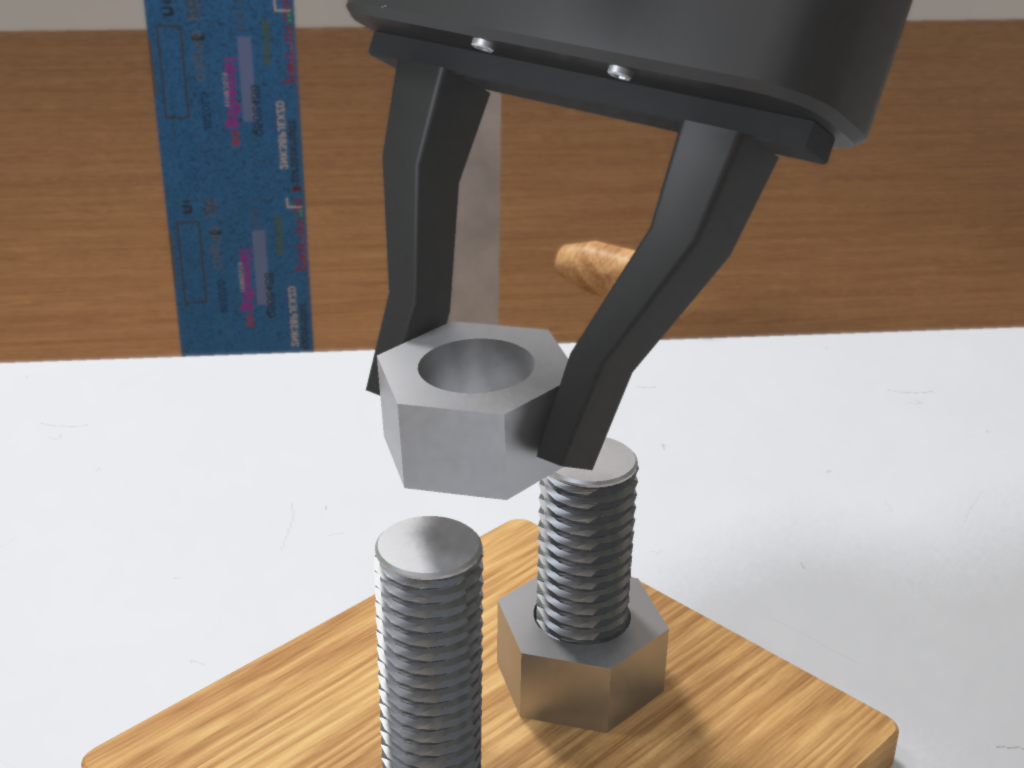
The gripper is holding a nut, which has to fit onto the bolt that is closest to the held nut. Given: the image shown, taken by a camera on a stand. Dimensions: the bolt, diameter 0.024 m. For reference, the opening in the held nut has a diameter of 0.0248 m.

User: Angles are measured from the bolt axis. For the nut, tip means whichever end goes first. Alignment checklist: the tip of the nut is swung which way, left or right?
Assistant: right
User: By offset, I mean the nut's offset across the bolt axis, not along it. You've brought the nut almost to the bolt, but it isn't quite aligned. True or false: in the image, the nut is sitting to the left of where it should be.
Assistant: False
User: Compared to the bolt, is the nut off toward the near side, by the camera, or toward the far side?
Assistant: Toward the far side, 13.3 mm.
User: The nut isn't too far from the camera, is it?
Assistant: Yes, it is.
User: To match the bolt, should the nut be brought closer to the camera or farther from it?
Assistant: Closer
